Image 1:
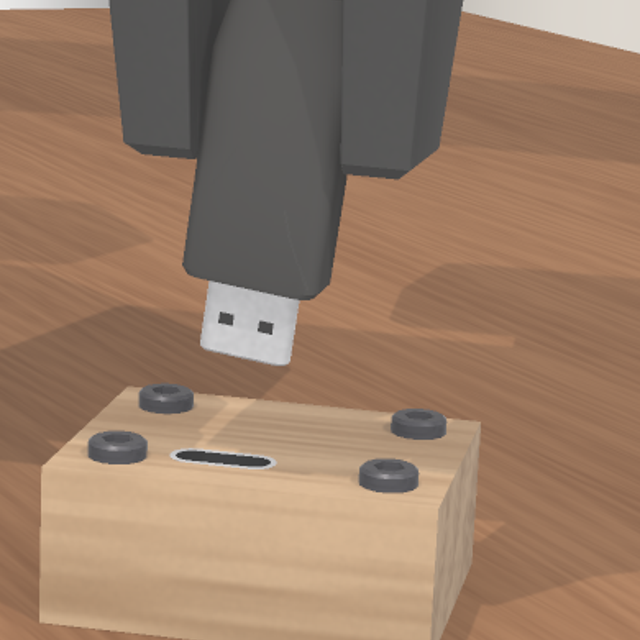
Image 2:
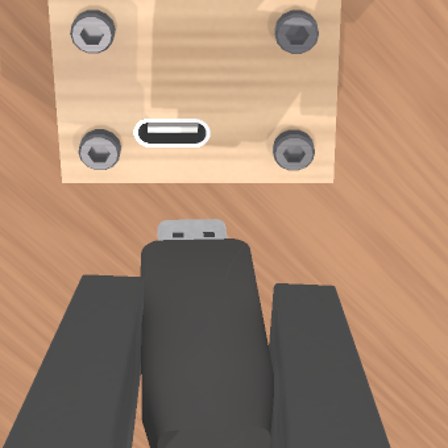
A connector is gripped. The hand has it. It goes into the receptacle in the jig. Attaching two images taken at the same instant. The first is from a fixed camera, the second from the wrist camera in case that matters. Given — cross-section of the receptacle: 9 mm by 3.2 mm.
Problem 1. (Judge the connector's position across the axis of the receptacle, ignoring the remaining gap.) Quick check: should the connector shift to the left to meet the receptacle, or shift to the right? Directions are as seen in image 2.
It should shift to the left.

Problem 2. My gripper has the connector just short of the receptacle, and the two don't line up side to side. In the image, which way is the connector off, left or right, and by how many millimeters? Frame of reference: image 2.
Right, 3.8 mm

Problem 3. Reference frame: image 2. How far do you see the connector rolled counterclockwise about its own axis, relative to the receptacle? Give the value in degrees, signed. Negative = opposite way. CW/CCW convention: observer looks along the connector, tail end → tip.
-3

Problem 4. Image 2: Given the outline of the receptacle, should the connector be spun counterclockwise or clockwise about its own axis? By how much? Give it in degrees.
Counterclockwise, 3 degrees

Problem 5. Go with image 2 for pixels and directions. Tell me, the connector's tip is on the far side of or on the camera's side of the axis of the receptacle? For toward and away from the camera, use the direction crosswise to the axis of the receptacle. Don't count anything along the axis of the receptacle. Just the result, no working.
Far side

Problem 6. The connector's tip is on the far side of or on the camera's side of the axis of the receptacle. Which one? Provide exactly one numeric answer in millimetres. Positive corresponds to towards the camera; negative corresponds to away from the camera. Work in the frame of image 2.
-5.8

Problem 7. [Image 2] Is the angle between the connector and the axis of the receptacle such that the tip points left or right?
Left

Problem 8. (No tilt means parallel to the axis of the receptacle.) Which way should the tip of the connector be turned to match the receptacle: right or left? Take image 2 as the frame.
Right
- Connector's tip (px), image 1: [244, 355]
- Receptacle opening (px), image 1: [223, 459]
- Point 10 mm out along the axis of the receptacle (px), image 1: [226, 355]
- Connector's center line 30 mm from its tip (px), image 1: [294, 24]
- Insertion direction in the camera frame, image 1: [-0.06, 0.96, 0.26]
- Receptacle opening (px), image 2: [172, 132]
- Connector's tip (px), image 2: [191, 226]
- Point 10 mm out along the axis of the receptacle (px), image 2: [166, 174]
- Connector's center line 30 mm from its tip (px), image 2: [210, 424]
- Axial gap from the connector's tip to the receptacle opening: 11.9 mm
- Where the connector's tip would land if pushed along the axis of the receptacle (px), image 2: [196, 173]
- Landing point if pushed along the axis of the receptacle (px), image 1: [239, 482]

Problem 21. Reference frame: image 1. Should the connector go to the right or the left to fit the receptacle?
It should go to the left.

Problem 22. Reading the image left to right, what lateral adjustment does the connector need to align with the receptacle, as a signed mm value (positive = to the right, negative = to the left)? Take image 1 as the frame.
-1.6 mm
